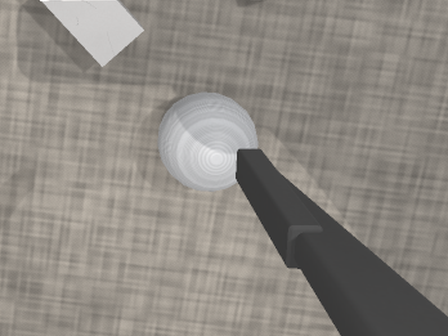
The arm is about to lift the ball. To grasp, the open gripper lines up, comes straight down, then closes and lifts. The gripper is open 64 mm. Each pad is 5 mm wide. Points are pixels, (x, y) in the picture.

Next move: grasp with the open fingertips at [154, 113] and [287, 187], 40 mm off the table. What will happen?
It slips out of the fingers as they lift.
